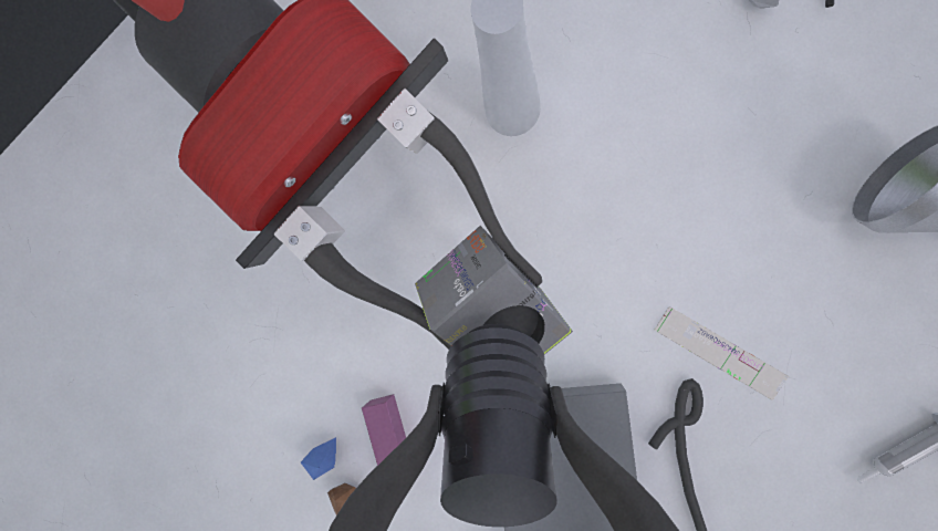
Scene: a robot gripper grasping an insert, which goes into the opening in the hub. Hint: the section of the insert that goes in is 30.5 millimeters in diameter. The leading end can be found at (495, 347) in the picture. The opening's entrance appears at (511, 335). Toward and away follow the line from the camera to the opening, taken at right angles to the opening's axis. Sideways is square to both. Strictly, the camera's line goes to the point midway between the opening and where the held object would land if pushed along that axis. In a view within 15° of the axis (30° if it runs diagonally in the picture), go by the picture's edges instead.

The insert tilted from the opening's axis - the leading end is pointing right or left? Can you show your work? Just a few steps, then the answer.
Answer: Leading end at (495, 347)
50 mm back along its center line: (497, 460)
If it were straight, that would be at (542, 442)
The difference has a component of 48.9 px left
At about 2.97 px/mm, that's 48.9 / 2.97 = 16.5 mm
Its rear end leans asin(16.5 / 50) = 19° that way, so its leading end points right
=> Right
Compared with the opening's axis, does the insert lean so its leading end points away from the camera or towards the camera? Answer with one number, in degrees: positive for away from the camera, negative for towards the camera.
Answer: -1
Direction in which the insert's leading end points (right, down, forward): [0.03, -0.63, 0.77]
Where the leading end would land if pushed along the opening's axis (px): (491, 339)
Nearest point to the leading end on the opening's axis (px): (516, 343)
